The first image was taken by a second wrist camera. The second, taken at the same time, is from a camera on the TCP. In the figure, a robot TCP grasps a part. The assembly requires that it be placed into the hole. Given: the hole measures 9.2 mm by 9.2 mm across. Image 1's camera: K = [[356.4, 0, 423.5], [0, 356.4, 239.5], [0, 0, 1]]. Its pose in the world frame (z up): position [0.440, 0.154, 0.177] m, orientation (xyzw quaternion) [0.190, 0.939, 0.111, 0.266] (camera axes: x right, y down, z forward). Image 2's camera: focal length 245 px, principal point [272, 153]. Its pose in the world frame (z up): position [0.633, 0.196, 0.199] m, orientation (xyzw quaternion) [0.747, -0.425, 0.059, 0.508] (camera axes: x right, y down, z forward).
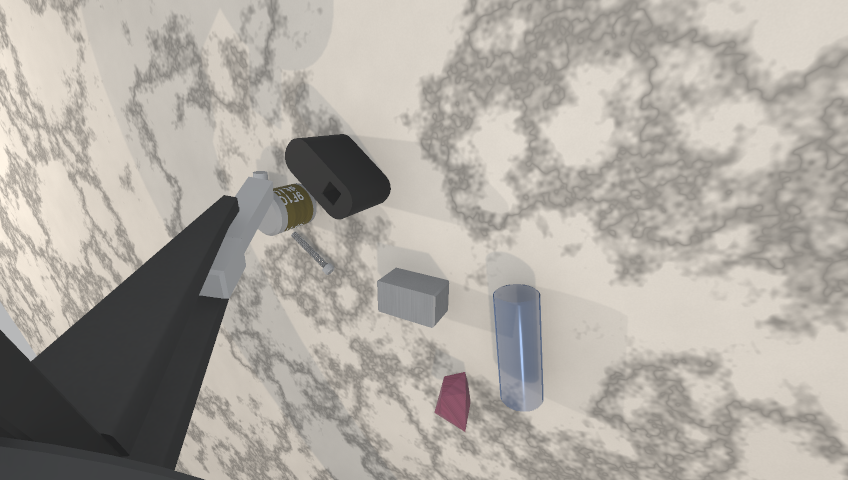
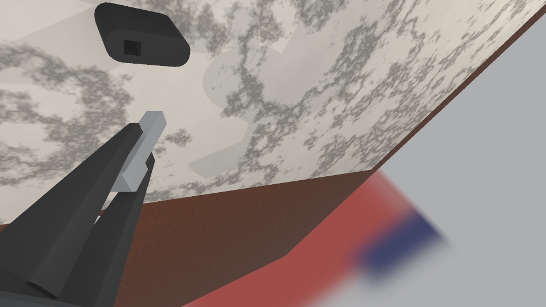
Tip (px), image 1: [261, 188]
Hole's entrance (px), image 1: [331, 193]
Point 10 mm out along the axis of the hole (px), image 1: [317, 197]
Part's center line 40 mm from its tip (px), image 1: [216, 261]
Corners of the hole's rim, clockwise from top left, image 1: [329, 181], [340, 194], [333, 205], [321, 193]
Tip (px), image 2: [157, 117]
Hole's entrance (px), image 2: [132, 48]
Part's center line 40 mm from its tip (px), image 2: [125, 167]
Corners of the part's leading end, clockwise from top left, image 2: [146, 110], [162, 110], [167, 123], [151, 123]
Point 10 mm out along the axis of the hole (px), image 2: [136, 56]
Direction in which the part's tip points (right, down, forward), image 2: [0.00, -0.67, 0.75]
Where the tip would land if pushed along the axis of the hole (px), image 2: [135, 70]
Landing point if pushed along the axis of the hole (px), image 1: [341, 170]
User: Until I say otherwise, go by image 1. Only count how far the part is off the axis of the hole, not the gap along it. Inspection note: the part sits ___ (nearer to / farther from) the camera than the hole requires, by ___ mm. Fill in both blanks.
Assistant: Nearer to, 12 mm
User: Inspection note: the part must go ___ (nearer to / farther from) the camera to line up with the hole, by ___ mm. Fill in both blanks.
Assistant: Farther from, 12 mm
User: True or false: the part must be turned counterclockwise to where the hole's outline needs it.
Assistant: False
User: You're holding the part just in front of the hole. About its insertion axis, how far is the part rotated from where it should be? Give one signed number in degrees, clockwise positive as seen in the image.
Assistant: -22°
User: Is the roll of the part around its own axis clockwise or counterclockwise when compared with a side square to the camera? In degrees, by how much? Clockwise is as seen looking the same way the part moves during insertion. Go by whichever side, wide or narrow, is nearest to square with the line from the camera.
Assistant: Counterclockwise, 26°
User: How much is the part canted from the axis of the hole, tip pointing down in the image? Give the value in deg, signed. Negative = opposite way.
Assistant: -28
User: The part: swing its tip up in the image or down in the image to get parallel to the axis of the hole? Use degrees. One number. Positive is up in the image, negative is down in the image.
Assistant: -28
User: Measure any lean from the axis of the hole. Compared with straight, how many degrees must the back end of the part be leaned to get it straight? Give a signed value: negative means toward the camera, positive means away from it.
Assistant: +20°
